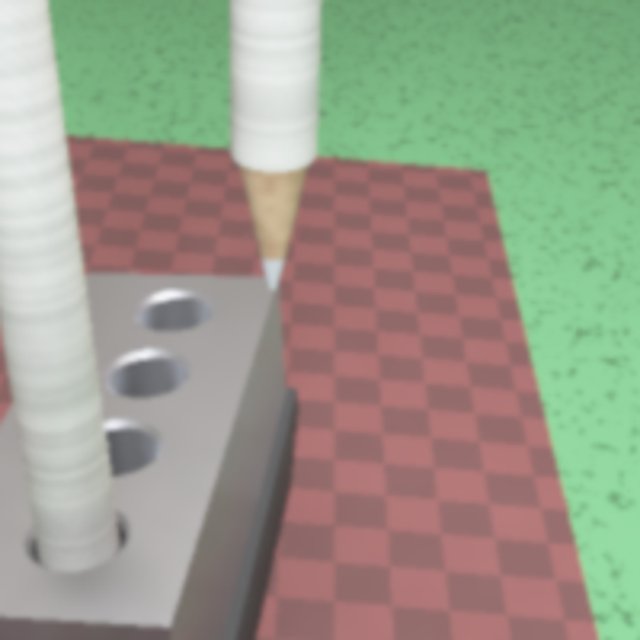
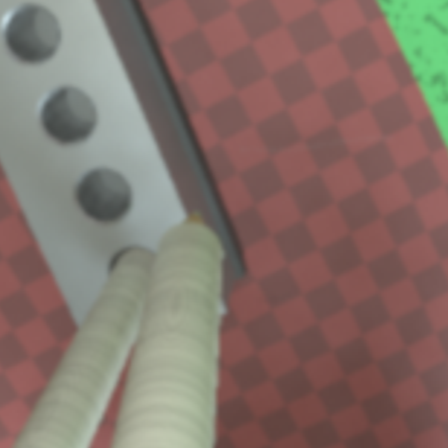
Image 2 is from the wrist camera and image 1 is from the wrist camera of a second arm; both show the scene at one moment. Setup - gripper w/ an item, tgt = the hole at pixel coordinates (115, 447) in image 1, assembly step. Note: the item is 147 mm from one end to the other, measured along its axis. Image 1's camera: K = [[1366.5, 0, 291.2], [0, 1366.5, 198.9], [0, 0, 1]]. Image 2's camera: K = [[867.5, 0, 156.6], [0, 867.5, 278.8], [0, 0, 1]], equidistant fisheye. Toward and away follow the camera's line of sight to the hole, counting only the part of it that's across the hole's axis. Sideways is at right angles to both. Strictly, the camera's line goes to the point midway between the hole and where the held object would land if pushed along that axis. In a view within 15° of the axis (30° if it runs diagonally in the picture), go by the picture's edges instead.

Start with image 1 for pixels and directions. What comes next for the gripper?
Swing the item's back end 3° to the left and 4° further from the camera, pivoting on its leading end. Move the item 28.1 mm to the left and 11.2 mm further from the camera. Then push it straight in.
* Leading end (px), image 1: (272, 287)
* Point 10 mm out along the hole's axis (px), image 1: (109, 399)
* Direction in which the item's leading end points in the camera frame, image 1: [-0.01, 0.88, 0.47]
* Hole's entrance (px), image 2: (102, 197)
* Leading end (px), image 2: (194, 213)
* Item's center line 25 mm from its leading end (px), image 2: (189, 255)
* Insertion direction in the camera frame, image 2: [0.17, -0.38, 0.91]
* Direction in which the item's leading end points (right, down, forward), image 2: [0.08, -0.40, 0.91]
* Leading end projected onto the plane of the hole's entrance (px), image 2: (211, 171)
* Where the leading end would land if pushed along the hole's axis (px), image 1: (284, 467)
